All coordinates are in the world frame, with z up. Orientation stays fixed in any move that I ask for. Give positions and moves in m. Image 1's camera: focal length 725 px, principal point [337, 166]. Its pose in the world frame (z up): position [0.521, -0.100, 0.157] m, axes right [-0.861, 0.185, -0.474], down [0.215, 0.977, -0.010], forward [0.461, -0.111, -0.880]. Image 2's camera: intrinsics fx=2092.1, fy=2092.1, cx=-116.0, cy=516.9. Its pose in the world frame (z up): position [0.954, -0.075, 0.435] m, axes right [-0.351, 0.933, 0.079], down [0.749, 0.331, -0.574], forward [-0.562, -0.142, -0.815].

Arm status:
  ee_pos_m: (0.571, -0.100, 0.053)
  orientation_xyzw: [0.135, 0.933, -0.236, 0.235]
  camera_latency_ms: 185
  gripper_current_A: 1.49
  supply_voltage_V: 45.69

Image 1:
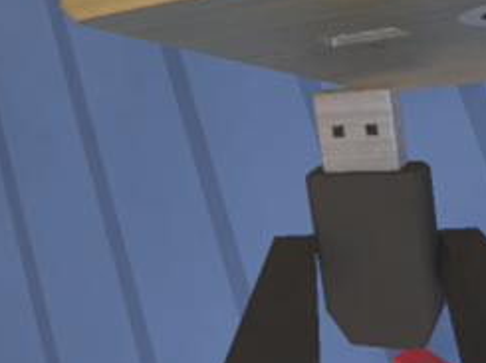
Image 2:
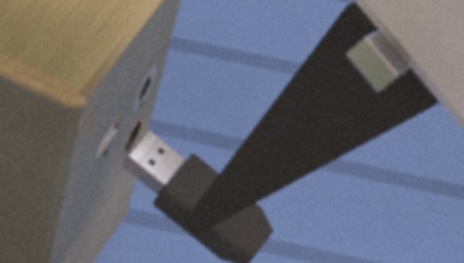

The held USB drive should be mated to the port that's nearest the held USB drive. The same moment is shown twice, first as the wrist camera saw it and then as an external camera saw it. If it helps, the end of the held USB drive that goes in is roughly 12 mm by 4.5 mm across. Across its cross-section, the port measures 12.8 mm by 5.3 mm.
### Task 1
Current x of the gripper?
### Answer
0.571 m
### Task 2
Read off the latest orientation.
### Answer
[0.135, 0.933, -0.236, 0.235]
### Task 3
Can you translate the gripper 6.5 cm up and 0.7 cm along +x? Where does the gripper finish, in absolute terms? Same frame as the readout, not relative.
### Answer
(0.578, -0.100, 0.118)
